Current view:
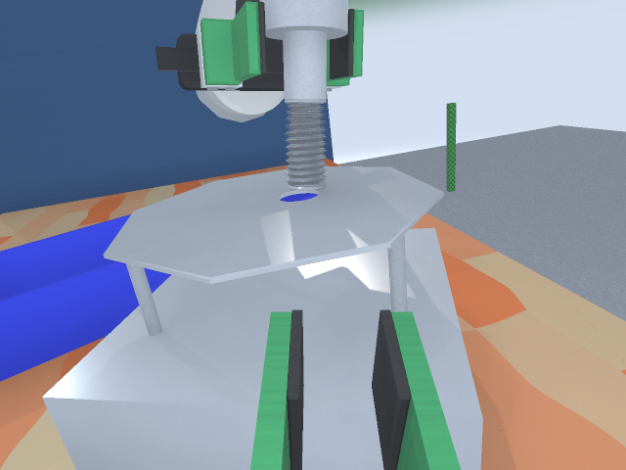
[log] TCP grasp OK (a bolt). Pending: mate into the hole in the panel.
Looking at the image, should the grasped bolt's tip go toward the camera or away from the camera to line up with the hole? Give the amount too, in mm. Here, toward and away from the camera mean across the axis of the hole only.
3.7 mm toward
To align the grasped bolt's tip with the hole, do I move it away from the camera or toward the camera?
toward
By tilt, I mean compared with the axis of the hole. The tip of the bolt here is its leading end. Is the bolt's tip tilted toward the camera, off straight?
Yes.
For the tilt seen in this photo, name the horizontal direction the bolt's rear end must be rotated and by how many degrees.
Left, 6.6°
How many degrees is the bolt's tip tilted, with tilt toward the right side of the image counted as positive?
-6.6°
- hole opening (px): (298, 195)
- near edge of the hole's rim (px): (299, 201)
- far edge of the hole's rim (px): (298, 189)
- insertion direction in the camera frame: [0.12, 0.92, 0.37]
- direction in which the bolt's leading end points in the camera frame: [0.01, 0.95, 0.31]
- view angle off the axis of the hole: 74.6°
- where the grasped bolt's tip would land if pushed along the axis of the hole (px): (307, 191)
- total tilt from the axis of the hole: 7.7°
